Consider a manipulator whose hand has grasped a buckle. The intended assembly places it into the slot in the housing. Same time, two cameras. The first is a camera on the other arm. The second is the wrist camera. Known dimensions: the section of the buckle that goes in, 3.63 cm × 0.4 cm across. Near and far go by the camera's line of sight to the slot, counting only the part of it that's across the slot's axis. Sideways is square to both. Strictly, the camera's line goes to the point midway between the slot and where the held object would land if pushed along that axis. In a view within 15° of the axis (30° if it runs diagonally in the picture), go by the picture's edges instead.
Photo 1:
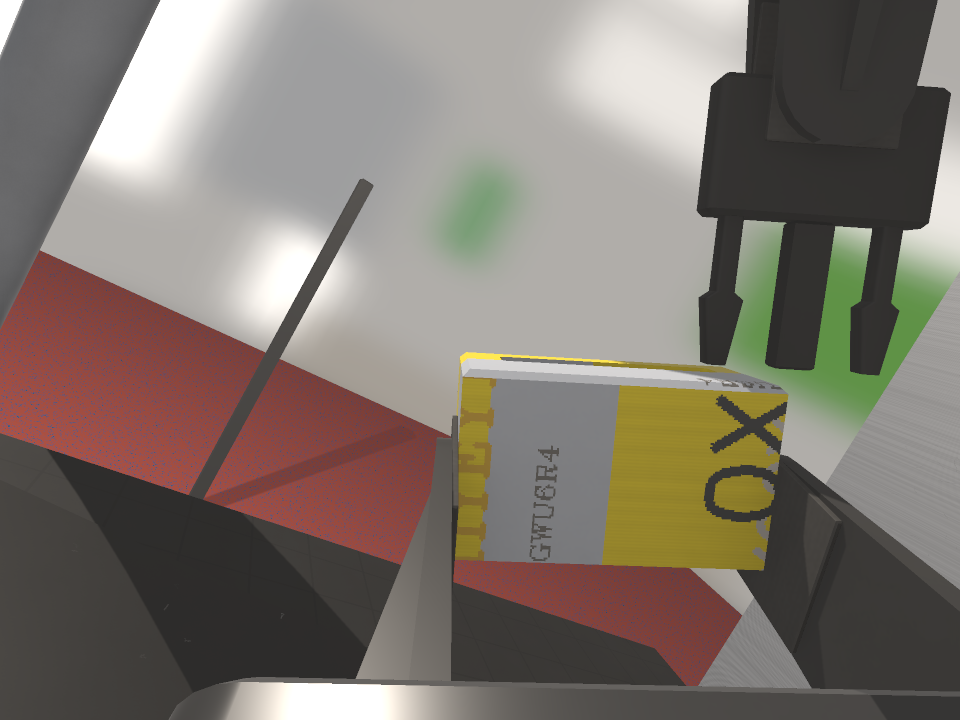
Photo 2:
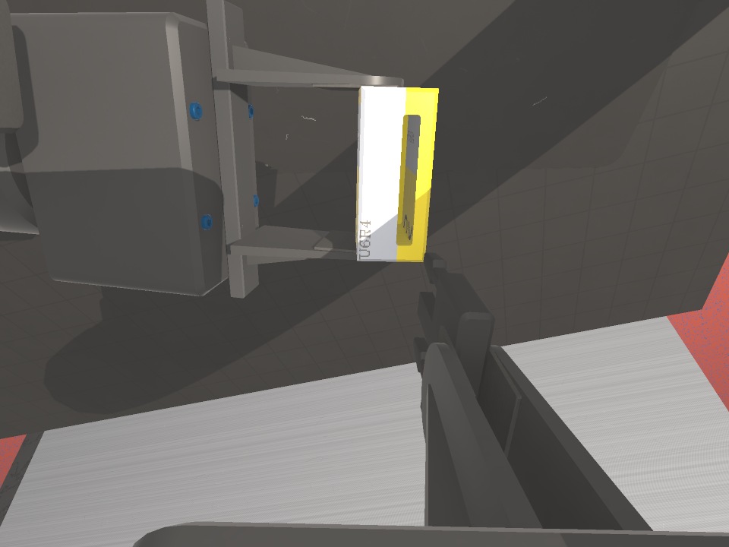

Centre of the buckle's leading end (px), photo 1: [788, 368]
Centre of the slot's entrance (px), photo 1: [607, 364]
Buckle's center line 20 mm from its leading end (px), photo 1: [803, 261]
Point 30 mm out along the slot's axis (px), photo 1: [625, 185]
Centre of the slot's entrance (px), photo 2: [407, 183]
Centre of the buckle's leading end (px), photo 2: [424, 301]
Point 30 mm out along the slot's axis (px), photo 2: [425, 204]
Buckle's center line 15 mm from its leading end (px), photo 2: [433, 323]
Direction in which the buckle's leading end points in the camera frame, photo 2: [-0.03, -0.35, 0.94]
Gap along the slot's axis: 0.2 mm
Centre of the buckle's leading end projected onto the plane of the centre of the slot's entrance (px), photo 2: [424, 301]
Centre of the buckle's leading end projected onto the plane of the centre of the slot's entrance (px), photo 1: [788, 369]
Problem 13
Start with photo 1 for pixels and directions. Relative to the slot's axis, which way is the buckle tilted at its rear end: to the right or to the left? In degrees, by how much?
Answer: 0°
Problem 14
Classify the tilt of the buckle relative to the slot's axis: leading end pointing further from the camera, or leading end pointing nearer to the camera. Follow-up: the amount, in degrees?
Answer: 0°
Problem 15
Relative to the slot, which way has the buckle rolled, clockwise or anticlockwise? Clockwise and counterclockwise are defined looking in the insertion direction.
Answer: Clockwise
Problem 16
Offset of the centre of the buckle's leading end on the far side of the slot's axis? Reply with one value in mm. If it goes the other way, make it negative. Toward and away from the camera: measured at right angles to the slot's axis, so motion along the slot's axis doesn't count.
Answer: +22.3
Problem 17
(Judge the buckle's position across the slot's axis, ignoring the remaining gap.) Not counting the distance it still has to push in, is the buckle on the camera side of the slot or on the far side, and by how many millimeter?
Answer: On the far side, 22.3 mm.
